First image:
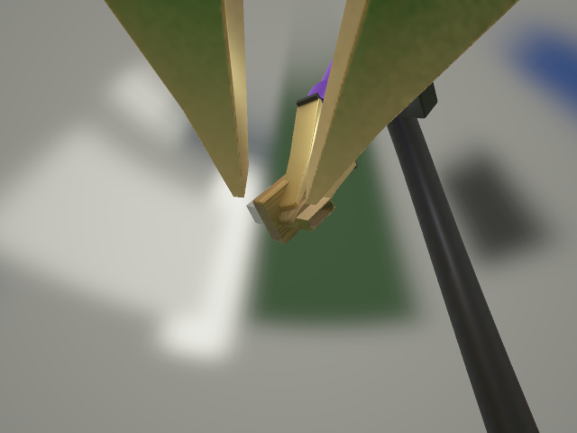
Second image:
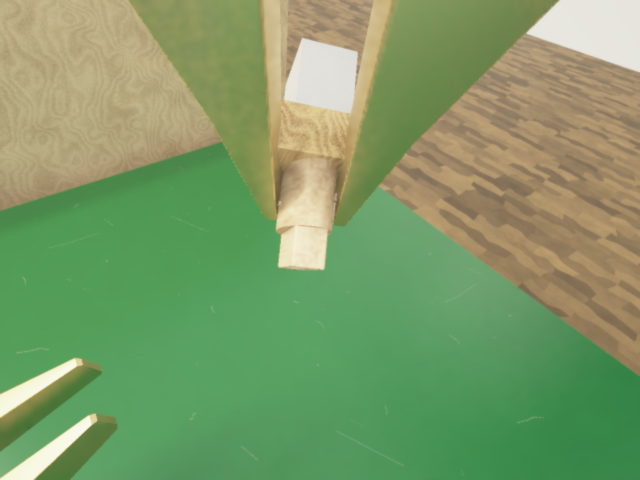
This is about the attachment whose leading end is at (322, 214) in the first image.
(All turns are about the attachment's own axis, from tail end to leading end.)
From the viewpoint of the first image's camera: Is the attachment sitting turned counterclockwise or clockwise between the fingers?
clockwise
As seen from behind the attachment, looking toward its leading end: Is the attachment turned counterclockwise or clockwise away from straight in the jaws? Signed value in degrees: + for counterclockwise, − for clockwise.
12.0
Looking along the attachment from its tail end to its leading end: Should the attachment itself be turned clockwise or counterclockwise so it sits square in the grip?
clockwise
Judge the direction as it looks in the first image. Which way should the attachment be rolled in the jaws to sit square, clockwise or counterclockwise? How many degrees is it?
counterclockwise, 12.0°
